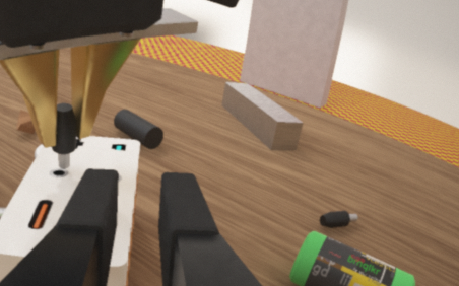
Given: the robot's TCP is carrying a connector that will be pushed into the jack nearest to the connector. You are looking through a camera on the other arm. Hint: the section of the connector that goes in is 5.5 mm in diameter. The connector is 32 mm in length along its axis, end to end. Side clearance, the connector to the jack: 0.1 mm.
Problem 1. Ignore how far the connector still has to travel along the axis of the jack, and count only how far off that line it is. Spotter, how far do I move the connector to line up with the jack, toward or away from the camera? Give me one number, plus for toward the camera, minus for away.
+2 mm
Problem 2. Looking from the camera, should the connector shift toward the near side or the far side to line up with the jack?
Near side
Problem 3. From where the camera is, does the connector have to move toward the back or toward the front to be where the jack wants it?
front
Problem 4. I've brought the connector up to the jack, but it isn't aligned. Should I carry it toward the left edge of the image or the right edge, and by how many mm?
The left edge, 3 mm
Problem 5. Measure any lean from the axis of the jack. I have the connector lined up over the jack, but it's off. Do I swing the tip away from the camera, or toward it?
Toward the camera.
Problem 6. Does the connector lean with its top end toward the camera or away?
toward
